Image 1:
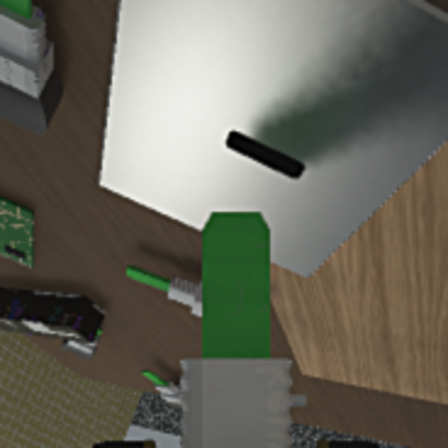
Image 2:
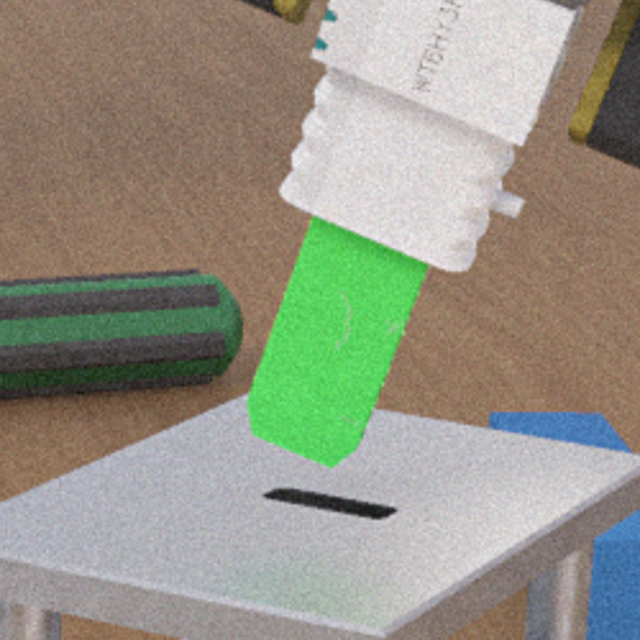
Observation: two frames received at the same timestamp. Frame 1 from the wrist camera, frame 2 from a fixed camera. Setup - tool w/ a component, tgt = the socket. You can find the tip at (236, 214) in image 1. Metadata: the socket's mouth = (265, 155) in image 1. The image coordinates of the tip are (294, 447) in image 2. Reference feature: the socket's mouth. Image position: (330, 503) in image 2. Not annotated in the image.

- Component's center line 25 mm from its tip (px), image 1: (236, 407)
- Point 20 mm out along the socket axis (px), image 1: (212, 297)
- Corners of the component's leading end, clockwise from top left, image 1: (211, 212), (260, 212), (260, 216), (212, 216)
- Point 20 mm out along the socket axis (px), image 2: (343, 238)
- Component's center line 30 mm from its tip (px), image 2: (429, 83)
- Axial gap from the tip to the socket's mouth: 5.6 mm
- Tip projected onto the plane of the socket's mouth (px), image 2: (291, 520)
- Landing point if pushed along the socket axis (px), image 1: (249, 178)

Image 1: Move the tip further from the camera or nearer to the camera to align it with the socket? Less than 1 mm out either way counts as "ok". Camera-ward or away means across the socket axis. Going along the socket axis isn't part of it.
Nearer

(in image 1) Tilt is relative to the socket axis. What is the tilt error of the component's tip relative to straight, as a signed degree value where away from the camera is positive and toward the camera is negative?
-9°

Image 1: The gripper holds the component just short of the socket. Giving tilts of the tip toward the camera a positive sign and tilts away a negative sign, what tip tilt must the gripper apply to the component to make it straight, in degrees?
-9°

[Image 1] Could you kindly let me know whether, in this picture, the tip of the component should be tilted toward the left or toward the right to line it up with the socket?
The tip should be tilted toward the right.

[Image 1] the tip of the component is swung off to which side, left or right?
left

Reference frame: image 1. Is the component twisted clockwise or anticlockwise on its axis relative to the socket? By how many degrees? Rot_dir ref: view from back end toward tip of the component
Anticlockwise, 14°

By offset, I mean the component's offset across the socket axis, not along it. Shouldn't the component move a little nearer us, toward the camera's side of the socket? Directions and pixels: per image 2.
No

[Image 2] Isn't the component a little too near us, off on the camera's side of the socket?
Yes

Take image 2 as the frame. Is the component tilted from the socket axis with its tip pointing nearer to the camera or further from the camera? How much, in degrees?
Further, 16°

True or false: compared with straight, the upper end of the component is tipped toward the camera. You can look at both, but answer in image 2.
True
